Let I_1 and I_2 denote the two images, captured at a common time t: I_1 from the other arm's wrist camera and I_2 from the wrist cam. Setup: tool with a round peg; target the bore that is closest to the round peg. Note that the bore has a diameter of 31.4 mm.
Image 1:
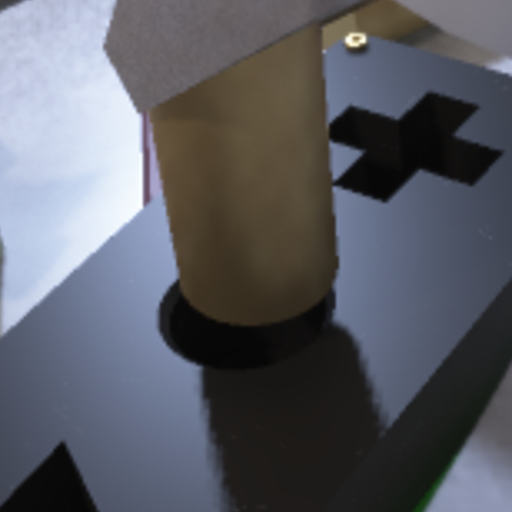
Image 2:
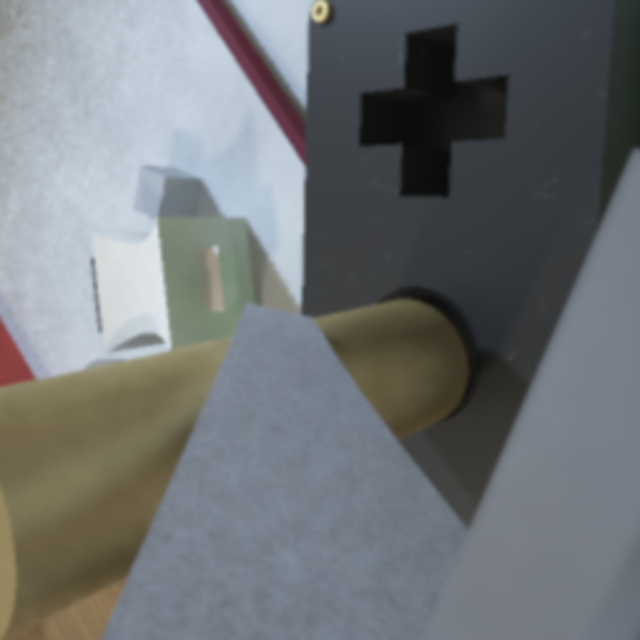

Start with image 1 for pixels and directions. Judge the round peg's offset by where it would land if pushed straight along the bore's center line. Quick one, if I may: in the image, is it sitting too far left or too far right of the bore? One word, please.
right
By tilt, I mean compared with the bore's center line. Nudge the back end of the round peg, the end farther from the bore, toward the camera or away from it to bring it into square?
Away from it
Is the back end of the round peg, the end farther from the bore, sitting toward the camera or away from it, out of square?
Toward the camera
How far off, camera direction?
2.6 mm too close to the camera.
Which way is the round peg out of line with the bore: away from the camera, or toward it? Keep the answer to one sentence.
It is out of line toward the camera.
